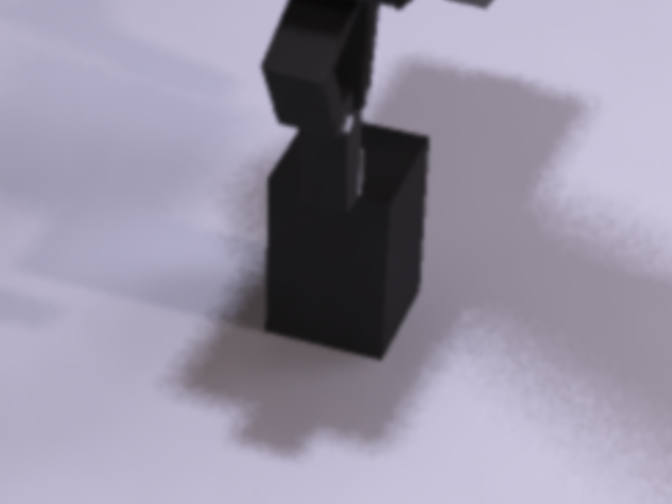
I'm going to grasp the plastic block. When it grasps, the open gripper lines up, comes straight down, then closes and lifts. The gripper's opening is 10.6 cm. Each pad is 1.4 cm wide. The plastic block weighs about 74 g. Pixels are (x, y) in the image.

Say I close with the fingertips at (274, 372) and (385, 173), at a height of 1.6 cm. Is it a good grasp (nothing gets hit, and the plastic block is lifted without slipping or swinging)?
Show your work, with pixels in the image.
Way in: clear.
The fingers overlap it by 4.2 cm from their tips.
Width at the pads: 3.6 cm
Once gripped, the pads press on it head-on.
Weight: about 74 g
Center of mass: (346, 235), 0.3 cm horizontally from the middle of where it's gripped
The pads can hold that.
Answer: Yes
